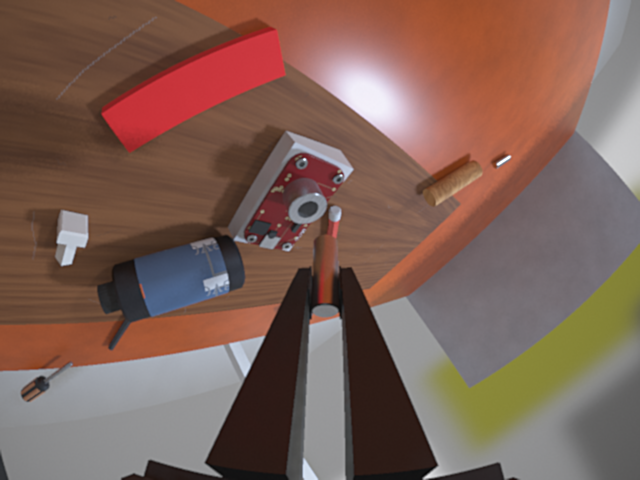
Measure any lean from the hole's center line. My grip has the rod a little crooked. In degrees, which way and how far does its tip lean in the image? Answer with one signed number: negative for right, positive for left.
-18°

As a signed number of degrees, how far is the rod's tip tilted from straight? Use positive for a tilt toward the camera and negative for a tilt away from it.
-9°

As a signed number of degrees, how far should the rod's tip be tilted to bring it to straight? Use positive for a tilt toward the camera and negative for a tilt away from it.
+9°

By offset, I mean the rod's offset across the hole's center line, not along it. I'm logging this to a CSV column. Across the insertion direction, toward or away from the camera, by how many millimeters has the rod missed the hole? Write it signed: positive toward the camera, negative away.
4.6

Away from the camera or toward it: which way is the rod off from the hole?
toward

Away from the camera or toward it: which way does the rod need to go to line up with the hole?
away
